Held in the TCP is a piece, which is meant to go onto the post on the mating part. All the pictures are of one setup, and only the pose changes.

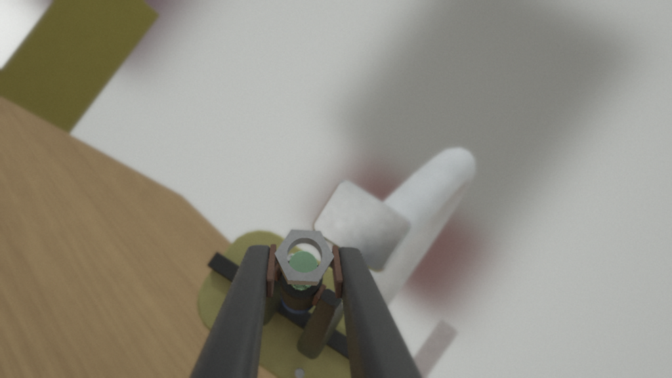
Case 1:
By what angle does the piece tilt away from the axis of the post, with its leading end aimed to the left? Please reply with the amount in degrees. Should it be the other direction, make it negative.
0
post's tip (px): (303, 264)

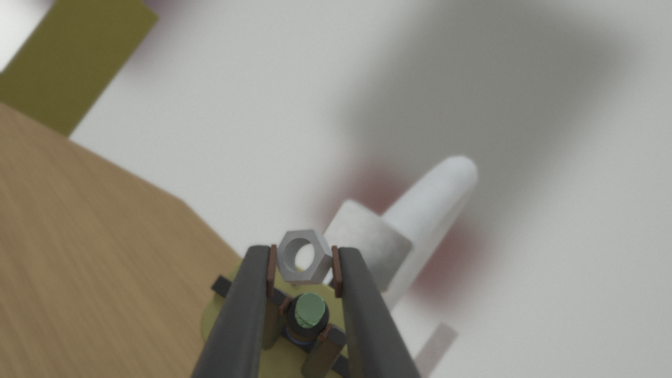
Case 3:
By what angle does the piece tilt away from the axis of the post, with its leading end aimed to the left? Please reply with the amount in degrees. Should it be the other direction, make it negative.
-28
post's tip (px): (310, 307)

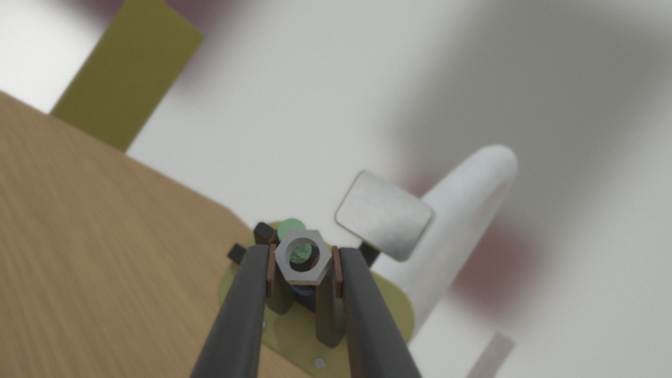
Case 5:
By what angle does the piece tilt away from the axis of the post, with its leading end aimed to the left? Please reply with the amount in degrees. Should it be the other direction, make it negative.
-4
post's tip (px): (291, 231)

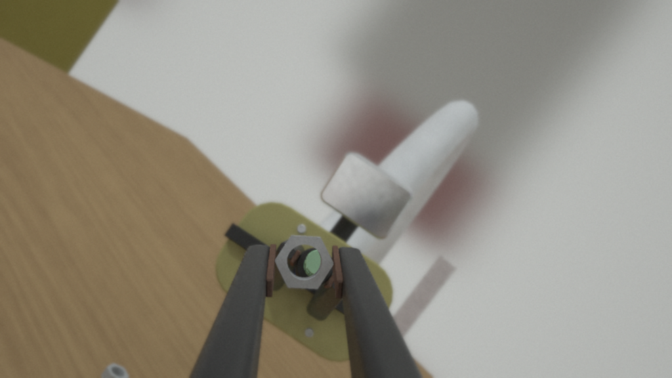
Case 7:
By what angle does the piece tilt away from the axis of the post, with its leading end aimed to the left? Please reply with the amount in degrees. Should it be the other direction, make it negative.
0
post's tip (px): (317, 262)

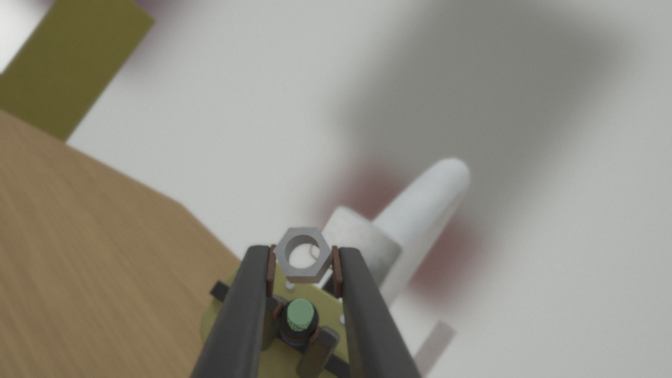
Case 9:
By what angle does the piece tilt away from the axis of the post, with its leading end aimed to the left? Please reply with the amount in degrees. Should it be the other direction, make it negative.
-11
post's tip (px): (300, 312)

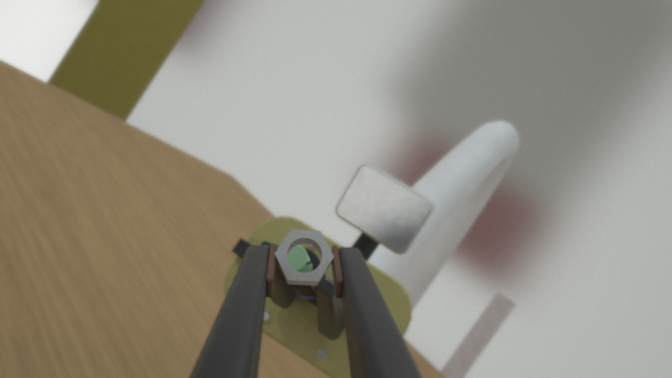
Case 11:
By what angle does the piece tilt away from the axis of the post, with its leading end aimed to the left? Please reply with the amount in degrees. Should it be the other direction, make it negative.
6
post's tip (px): (293, 257)

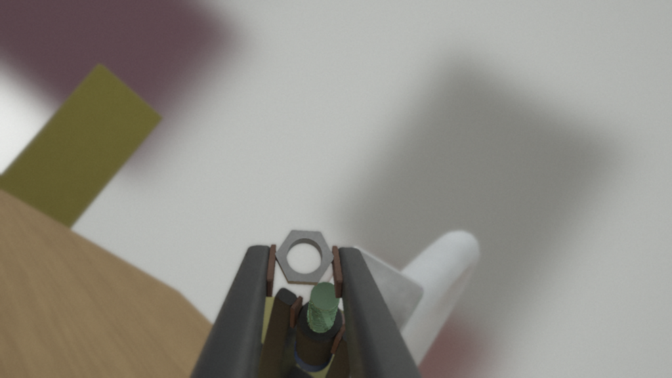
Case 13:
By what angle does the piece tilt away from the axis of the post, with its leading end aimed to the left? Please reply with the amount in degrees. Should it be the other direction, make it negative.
2
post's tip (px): (325, 295)

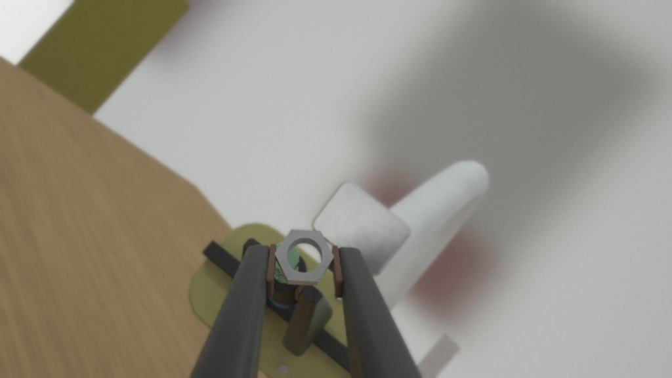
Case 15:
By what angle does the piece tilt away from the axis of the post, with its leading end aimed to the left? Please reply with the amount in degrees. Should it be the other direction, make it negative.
0
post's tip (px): (284, 256)
